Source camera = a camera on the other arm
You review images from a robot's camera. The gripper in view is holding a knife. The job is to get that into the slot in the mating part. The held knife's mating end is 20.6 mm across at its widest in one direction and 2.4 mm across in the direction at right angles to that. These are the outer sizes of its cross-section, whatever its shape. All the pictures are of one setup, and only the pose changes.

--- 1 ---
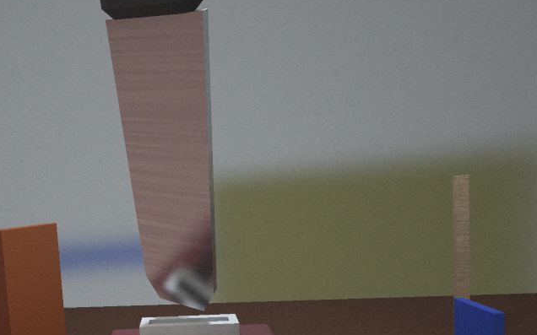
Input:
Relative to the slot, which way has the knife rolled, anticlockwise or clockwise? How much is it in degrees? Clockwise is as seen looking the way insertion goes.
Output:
Clockwise, 27.5 degrees
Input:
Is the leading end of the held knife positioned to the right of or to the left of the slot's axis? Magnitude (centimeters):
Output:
Left, 0.1 cm
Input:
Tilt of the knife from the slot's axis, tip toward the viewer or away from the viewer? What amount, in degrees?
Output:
Away, 27.8 degrees
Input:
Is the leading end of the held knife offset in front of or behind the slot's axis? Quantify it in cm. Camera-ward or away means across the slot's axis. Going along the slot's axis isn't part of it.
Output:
Behind, 0.5 cm

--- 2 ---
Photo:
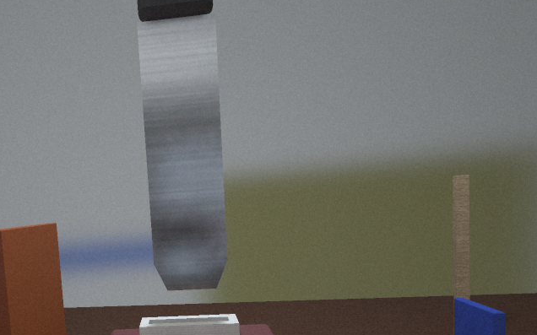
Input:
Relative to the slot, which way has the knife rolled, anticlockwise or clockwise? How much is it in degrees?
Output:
0.0 degrees
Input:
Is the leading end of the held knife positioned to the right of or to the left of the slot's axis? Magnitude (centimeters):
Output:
Right, 0.2 cm
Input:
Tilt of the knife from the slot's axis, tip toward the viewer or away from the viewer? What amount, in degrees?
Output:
0.0 degrees
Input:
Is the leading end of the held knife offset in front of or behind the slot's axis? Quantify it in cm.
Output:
Behind, 0.5 cm

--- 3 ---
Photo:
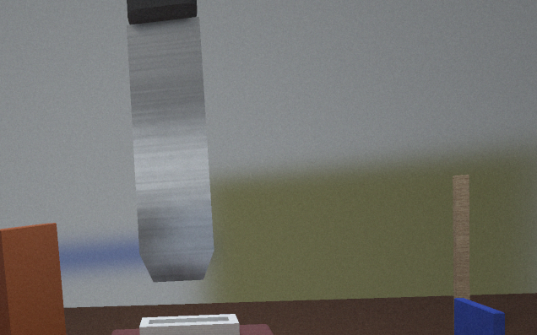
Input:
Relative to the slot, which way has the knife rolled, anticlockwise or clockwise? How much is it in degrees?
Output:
0.0 degrees
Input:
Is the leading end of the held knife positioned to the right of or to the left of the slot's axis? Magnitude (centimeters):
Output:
Left, 0.2 cm
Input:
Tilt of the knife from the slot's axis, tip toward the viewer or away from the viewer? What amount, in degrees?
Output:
Toward, 8.3 degrees
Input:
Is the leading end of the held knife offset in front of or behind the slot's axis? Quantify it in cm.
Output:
Behind, 0.2 cm

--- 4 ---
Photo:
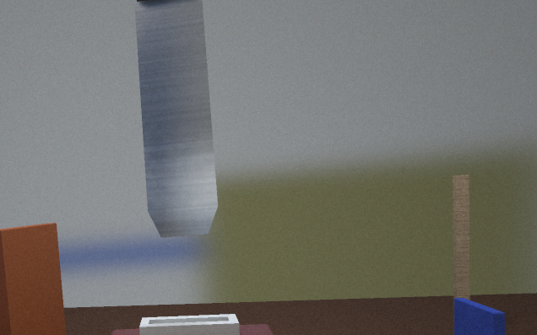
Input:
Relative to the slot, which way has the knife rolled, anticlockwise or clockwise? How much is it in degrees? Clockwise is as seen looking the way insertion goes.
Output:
Clockwise, 1.9 degrees
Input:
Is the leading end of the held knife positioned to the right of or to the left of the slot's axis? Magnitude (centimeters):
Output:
0.0 cm
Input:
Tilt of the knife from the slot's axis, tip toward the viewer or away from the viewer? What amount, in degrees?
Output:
Toward, 10.4 degrees
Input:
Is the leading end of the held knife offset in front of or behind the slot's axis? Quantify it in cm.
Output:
Behind, 1.1 cm
